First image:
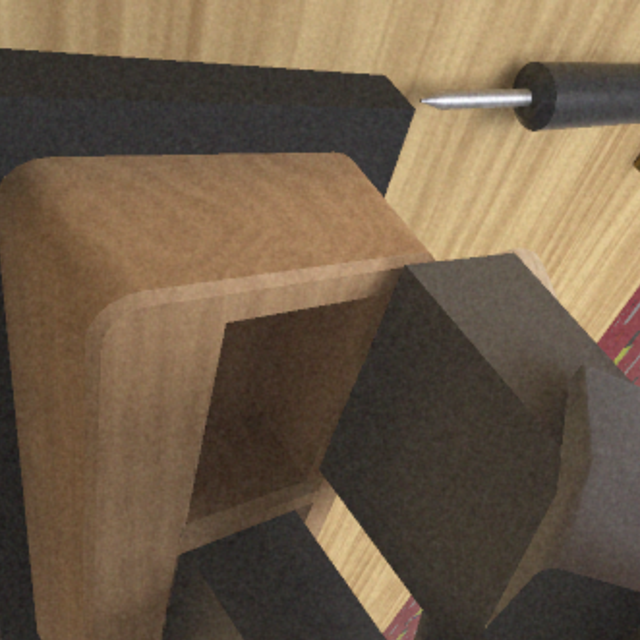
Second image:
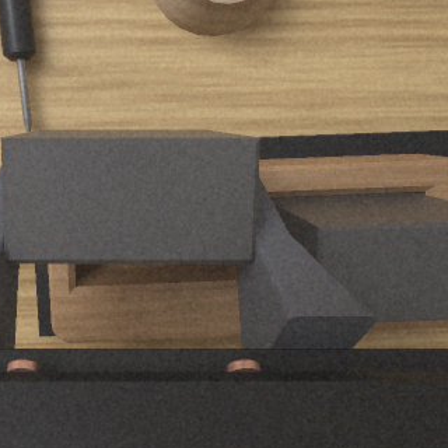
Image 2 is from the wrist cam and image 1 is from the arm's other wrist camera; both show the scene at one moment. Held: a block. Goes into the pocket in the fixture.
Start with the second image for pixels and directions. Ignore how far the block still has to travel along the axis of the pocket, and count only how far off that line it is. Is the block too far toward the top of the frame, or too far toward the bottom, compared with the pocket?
Too far toward the top

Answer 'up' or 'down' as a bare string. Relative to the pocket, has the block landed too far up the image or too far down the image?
up

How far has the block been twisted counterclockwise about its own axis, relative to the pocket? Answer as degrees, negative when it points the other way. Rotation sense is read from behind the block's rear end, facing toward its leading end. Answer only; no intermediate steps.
-2

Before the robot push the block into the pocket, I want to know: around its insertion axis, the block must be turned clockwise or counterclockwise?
Counterclockwise

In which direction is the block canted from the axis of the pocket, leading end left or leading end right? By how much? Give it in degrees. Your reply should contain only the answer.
Right, 1 deg

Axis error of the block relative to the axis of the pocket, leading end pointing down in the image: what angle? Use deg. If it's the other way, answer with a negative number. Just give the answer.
0

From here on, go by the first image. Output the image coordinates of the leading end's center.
[406, 364]

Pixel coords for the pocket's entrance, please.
[282, 427]

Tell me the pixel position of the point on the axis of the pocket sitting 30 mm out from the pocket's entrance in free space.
[387, 572]

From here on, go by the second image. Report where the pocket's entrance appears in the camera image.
[155, 244]

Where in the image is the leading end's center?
[123, 170]

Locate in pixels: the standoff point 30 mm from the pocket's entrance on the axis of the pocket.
[168, 275]

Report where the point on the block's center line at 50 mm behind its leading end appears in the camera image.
[129, 197]

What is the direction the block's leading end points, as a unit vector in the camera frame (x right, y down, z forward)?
[0.00, -0.15, 0.99]

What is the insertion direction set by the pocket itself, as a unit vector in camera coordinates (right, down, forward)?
[-0.02, -0.15, 0.99]

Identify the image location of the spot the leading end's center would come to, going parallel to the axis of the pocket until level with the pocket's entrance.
[123, 170]

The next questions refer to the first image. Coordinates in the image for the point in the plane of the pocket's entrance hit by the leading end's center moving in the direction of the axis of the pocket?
[404, 362]
